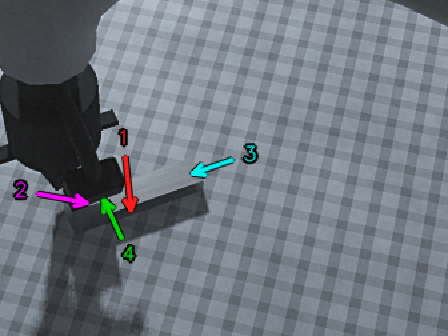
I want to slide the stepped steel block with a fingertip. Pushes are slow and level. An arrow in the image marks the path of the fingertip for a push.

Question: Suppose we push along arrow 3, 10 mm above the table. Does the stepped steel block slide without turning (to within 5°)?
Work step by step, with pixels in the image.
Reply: The push goes from (231, 159) to (193, 173).
In the image, it goes mostly left.
The center of mass is at (120, 196).
The push's line passes through the center of mass.
Pushing left, through the center of mass, slides it with almost no turn.
Answer: Yes.
